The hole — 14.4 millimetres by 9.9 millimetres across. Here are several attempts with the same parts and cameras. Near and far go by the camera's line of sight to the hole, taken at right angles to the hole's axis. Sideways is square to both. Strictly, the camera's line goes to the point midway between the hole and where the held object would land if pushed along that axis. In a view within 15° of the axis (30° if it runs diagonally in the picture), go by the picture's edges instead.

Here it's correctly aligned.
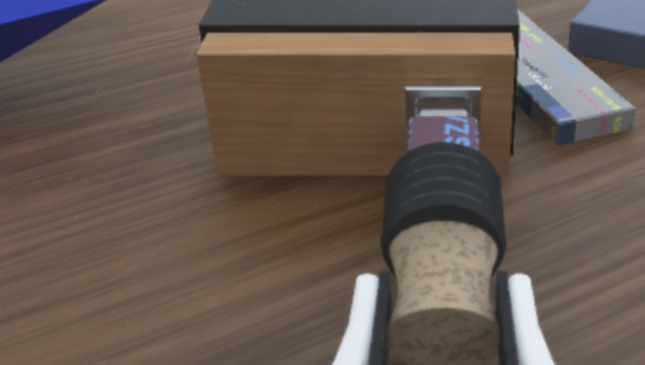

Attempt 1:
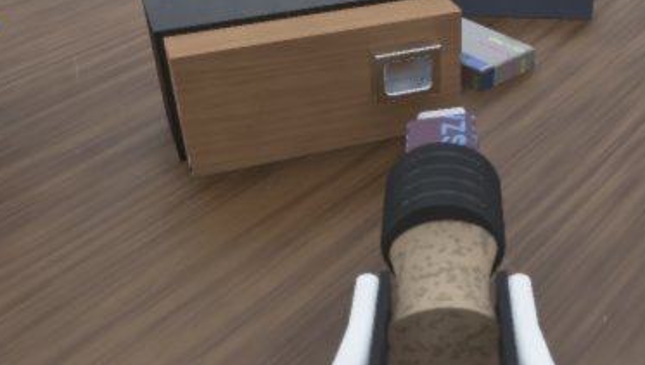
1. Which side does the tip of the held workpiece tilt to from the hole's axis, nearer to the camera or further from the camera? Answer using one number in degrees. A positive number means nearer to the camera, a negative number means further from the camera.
-13
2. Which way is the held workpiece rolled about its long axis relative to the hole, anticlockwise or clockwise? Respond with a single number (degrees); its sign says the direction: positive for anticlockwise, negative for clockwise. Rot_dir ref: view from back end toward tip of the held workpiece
8
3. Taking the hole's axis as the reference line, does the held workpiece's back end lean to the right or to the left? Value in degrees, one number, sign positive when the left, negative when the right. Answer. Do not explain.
18
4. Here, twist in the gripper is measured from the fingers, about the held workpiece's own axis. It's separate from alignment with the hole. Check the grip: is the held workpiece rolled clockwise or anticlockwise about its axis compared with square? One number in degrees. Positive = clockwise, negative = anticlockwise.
-8
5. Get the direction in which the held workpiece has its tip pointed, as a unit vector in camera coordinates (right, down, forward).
[0.00, -0.59, 0.81]
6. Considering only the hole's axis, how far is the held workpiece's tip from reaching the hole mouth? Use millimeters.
31.6 mm

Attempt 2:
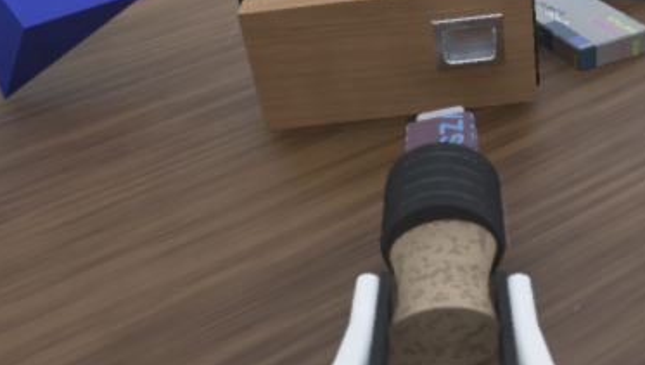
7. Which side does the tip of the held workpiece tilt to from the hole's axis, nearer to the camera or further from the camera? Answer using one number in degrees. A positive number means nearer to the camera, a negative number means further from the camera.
1
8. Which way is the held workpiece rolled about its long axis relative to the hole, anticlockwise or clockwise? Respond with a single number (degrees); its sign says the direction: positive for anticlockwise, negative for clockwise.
7
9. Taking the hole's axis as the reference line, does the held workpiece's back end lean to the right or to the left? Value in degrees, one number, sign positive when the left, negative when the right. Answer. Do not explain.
2
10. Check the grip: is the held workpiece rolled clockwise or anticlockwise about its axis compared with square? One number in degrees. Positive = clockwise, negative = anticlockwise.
-13
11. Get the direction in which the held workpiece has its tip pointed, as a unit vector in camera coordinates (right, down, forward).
[0.00, -0.59, 0.81]
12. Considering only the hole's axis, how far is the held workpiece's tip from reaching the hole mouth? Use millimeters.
30.2 mm

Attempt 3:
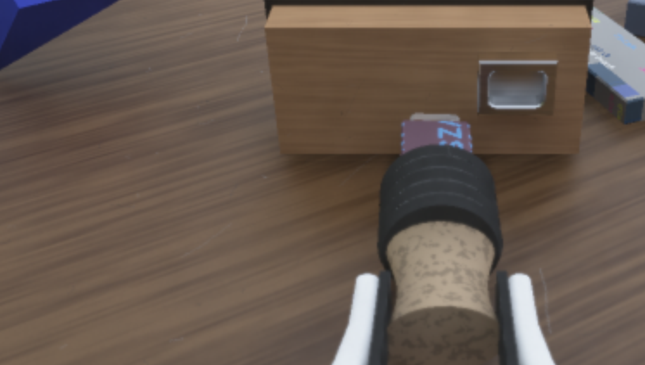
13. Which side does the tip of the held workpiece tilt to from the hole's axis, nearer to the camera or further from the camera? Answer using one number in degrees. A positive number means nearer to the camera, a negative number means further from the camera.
-1
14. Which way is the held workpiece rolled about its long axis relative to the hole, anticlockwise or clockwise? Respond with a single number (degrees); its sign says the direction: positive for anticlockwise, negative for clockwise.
-3
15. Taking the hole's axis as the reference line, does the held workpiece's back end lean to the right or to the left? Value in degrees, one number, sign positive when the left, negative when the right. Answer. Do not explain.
-2
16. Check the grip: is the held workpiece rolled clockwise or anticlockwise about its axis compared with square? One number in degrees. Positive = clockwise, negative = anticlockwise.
3
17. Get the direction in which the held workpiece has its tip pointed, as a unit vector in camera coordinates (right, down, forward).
[-0.03, -0.57, 0.82]
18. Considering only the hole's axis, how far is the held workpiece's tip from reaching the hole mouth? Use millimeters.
2.9 mm

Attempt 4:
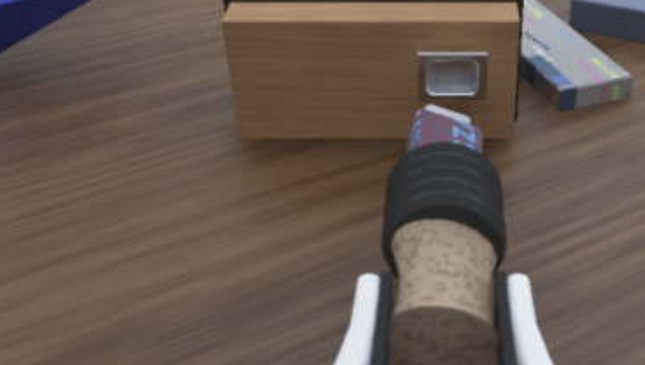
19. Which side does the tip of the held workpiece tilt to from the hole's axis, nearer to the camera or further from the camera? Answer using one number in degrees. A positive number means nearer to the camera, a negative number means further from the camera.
0
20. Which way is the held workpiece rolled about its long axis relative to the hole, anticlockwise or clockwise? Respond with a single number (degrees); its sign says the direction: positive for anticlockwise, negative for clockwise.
-21
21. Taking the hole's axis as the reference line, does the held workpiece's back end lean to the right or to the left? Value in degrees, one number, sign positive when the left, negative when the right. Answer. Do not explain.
0
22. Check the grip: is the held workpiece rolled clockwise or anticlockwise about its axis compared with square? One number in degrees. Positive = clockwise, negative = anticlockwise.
21
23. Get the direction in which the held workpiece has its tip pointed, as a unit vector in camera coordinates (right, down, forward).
[0.00, -0.59, 0.81]
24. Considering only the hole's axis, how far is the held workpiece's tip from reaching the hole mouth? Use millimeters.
24.6 mm

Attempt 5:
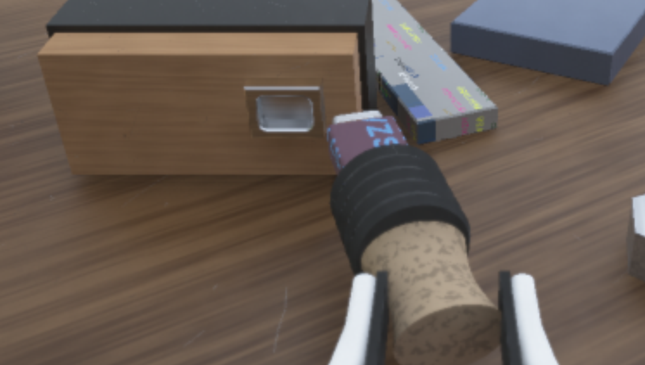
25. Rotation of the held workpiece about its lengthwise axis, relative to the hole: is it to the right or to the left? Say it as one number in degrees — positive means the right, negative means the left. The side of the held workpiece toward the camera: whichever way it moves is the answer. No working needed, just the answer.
0
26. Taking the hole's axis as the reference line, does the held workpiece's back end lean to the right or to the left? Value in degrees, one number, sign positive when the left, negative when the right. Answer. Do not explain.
-17
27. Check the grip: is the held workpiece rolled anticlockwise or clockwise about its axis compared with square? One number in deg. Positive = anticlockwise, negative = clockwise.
0
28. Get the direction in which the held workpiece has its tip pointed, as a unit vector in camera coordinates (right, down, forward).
[-0.29, -0.57, 0.77]
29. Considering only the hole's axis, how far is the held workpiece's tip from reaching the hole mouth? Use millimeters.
9.4 mm

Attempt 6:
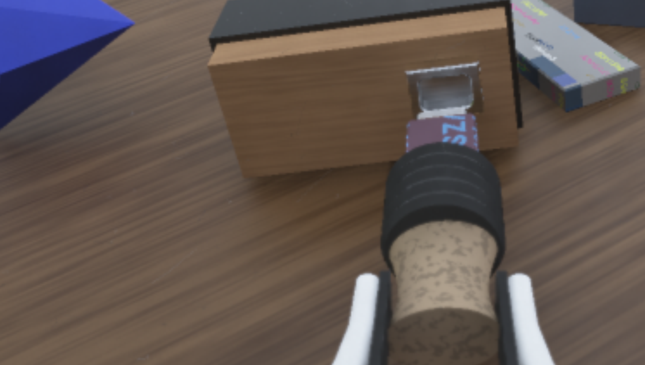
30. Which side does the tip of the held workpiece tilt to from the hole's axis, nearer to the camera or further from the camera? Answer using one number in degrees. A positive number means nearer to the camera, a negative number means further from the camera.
0
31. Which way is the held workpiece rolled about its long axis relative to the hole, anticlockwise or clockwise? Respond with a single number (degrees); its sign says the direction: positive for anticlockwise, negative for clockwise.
0
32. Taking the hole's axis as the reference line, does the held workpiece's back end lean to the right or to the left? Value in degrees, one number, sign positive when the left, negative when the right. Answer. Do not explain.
0
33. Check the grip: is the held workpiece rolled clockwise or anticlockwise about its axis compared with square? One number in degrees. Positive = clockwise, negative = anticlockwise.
-8
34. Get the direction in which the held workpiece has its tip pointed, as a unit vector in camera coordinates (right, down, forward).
[0.00, -0.59, 0.81]
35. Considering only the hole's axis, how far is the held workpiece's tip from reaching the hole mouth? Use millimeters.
15.7 mm

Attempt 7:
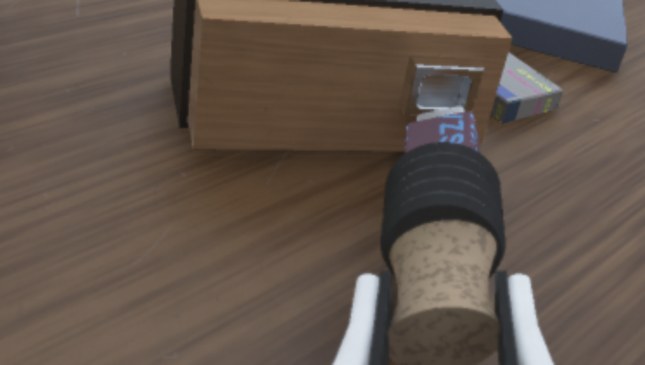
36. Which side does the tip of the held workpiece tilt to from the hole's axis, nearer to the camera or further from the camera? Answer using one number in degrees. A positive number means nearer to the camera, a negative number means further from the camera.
-12
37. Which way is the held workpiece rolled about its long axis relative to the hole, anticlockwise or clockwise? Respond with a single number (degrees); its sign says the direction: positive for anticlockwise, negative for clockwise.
26
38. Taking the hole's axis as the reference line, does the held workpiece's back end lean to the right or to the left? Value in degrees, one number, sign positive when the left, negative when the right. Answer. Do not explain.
14
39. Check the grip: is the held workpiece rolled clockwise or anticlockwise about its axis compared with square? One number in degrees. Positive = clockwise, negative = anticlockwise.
-13
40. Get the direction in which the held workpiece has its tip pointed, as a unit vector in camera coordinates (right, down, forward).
[0.00, -0.59, 0.81]
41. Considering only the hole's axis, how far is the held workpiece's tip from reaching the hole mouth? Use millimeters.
12.7 mm
